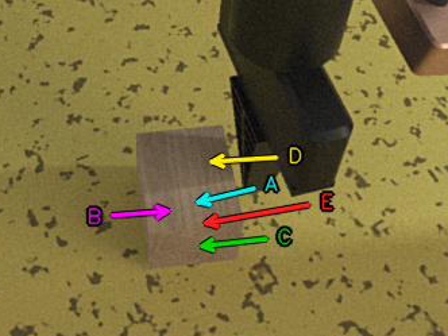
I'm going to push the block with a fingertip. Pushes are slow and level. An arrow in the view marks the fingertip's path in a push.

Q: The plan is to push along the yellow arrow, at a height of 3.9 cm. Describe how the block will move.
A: It slides, and turns counterclockwise by about 15° (seen from above).
